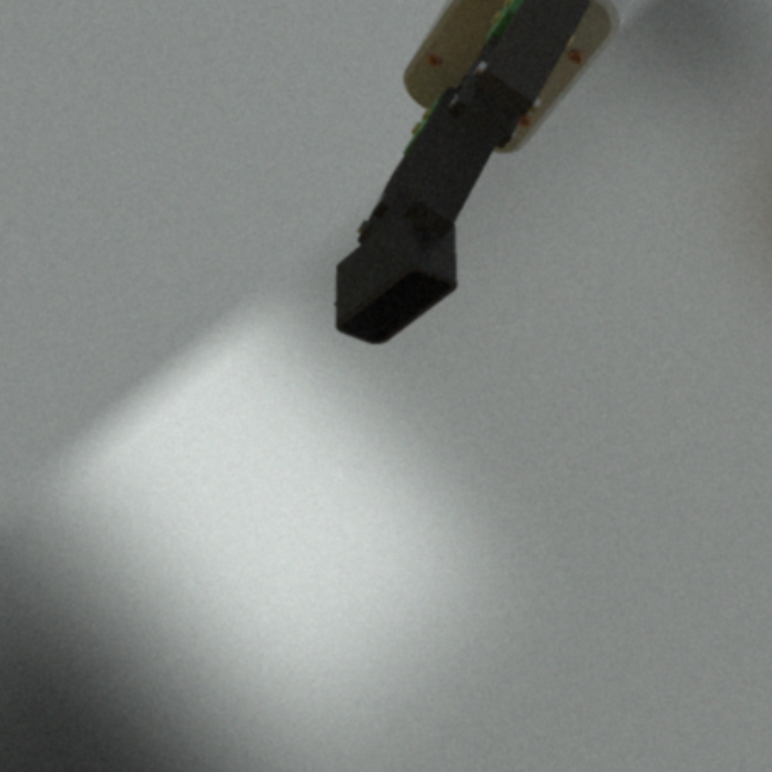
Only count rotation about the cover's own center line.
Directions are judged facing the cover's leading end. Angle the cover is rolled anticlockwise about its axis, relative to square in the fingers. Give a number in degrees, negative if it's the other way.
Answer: -12

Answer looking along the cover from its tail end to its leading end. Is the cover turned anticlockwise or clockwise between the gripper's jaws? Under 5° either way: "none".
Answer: Anticlockwise

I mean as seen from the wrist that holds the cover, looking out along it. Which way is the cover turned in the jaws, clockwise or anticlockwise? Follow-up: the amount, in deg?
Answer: Anticlockwise, 12°
